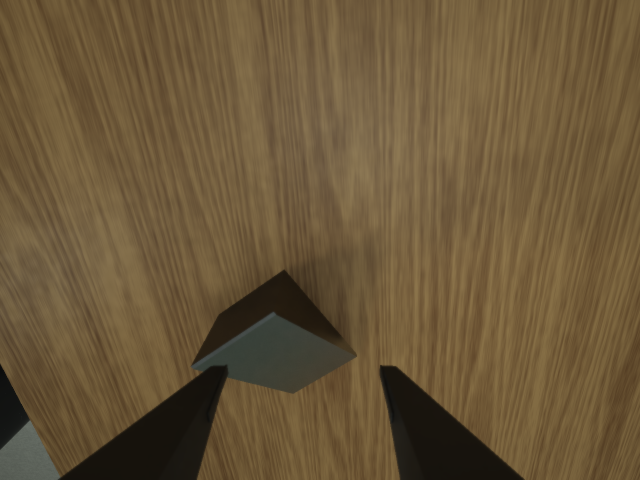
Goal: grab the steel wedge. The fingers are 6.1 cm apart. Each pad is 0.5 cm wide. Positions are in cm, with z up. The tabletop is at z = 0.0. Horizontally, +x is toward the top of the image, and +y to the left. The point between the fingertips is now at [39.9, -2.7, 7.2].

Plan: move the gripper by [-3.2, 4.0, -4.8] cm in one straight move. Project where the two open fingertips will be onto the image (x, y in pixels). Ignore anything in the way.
[186, 352] and [291, 352]

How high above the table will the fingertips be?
2.4 cm

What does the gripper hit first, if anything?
The steel wedge

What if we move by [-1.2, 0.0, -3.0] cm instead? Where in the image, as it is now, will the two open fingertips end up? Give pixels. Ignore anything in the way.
[246, 345] and [367, 345]

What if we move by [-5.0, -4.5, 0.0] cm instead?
[336, 456] and [470, 456]
